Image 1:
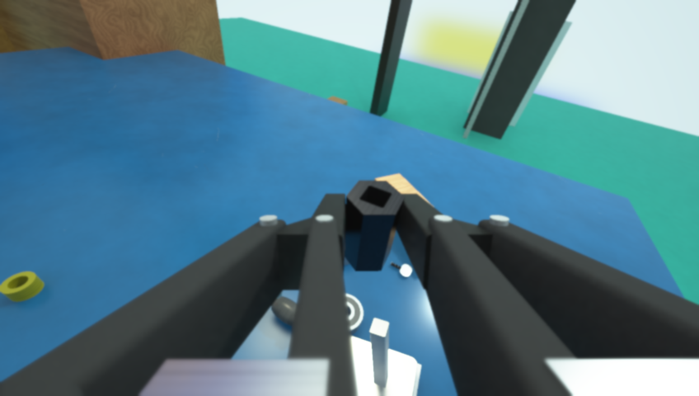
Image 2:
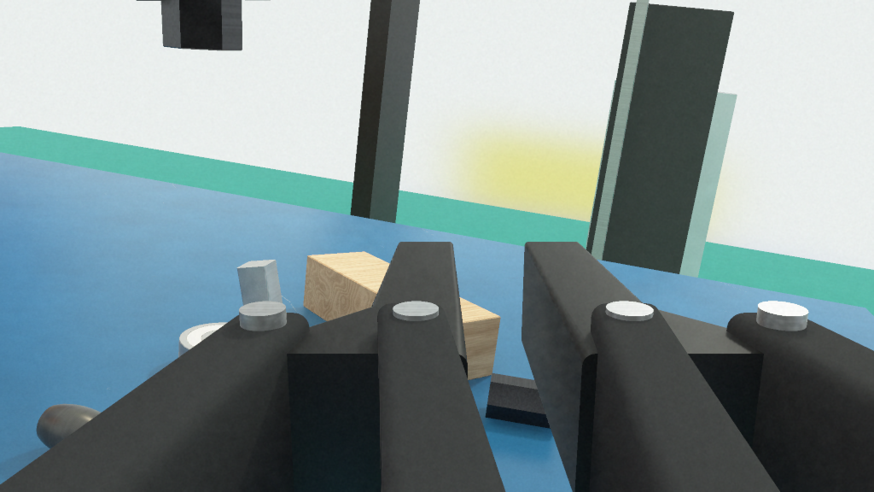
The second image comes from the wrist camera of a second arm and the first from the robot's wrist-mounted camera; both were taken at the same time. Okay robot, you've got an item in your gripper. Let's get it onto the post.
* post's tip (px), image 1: (379, 327)
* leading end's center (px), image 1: (366, 253)
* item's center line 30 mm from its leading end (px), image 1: (374, 205)
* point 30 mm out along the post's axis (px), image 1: (378, 296)
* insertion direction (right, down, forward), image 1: [0.08, 0.82, 0.57]
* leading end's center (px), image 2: (203, 48)
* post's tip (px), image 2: (256, 263)
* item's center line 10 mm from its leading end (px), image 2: (202, 13)
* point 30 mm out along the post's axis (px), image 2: (241, 168)
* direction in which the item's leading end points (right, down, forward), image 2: [-0.06, 0.96, 0.28]
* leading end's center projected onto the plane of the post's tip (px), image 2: (239, 267)
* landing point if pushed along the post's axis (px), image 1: (371, 331)
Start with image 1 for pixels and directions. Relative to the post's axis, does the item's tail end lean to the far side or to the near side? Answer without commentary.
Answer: near side
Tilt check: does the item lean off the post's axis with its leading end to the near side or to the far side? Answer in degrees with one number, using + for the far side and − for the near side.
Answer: 6
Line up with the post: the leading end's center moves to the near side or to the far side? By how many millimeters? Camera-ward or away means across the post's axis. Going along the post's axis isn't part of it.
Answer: far side, 2.5 mm
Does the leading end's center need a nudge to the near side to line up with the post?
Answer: no
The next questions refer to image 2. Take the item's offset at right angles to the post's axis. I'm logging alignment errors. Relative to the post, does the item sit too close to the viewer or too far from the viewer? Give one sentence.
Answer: It sits too close to the viewer.
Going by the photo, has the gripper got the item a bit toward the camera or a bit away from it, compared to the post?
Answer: A bit toward the camera, 1.9 mm.
